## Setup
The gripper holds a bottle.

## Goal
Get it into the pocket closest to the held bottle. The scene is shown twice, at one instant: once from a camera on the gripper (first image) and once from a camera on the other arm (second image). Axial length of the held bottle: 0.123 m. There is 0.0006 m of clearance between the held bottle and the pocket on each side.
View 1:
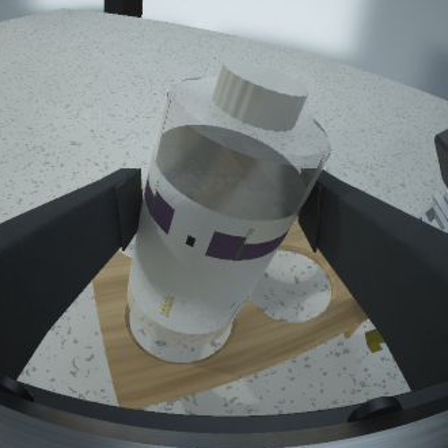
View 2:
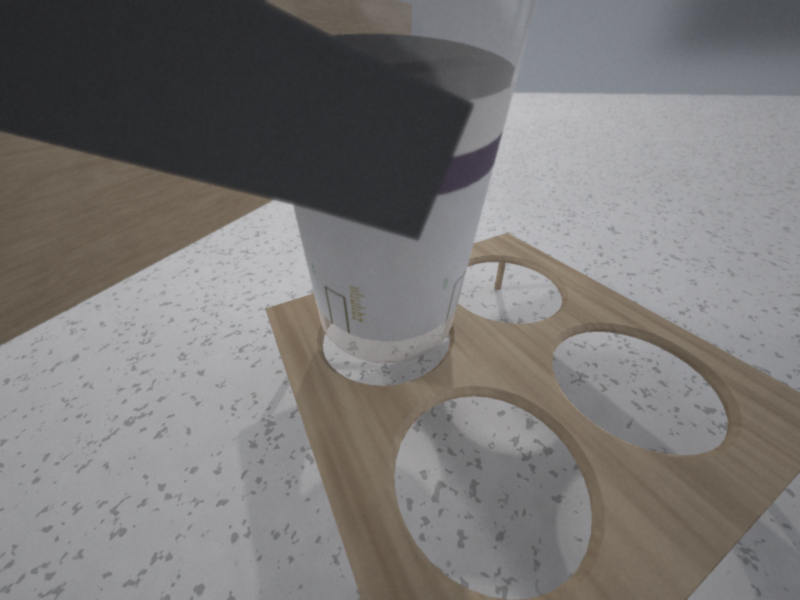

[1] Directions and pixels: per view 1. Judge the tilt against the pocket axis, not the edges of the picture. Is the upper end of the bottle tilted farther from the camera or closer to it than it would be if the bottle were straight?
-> farther

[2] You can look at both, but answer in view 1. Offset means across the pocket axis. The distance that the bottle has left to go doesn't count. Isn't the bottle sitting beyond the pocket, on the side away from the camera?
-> Yes

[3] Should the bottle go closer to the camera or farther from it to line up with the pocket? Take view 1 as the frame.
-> Closer

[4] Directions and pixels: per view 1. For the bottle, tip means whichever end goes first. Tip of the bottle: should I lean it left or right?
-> Right.
